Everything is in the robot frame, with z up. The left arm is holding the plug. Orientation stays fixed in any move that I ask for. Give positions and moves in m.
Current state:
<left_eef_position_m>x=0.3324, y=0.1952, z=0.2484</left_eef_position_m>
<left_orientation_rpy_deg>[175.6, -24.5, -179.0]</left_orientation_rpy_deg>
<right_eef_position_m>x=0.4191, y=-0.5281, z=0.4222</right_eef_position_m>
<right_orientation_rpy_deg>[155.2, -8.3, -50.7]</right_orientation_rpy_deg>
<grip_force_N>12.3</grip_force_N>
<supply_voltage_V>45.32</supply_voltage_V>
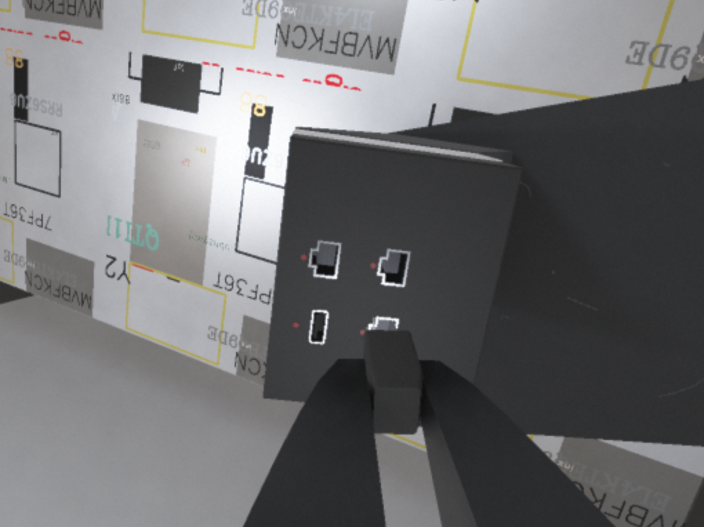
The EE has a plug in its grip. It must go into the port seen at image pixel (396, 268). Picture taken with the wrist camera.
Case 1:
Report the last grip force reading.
12.3 N
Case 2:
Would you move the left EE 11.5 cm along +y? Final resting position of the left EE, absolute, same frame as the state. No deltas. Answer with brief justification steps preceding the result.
Now at x=0.3324, y=0.1952, z=0.2484
Move by x=0.0000, y=0.1150, z=0.0000
x: 0.3324 + 0.0000 = 0.3324
y: 0.1952 + 0.1150 = 0.3102
z: 0.2484 + 0.0000 = 0.2484
Answer: x=0.3324, y=0.3102, z=0.2484
